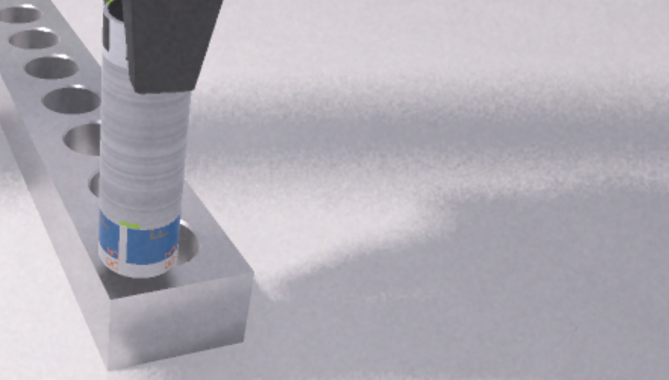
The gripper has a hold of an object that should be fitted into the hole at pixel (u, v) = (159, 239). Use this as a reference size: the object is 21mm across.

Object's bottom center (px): (137, 252)
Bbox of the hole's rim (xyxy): [121, 216, 199, 264]
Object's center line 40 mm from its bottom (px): (144, 123)
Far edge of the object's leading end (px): (139, 227)
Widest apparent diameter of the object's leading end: 79 px
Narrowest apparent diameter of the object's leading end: 51 px
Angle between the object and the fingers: 2.0°
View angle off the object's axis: 49.7°
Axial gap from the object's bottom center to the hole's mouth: 4.4 mm
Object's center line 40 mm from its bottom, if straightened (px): (145, 122)
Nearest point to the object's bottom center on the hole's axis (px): (160, 227)
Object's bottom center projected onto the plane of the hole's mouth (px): (136, 264)
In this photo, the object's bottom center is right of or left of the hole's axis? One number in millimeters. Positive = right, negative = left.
-5.8
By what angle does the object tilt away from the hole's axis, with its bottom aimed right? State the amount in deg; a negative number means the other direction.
0.4
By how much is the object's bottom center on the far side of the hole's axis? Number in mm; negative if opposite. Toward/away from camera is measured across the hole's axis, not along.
-11.8
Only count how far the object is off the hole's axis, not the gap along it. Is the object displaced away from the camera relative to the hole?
No
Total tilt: 1.2°
